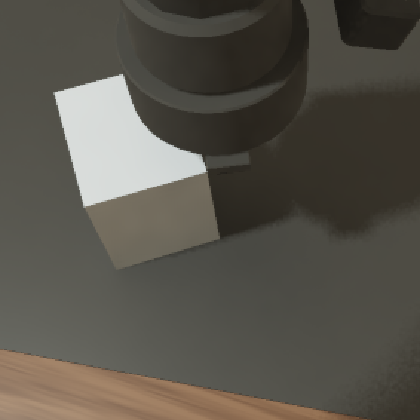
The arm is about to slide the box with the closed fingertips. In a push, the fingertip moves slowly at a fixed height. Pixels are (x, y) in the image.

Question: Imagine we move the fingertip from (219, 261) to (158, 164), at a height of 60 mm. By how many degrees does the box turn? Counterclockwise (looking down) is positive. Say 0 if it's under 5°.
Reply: 12
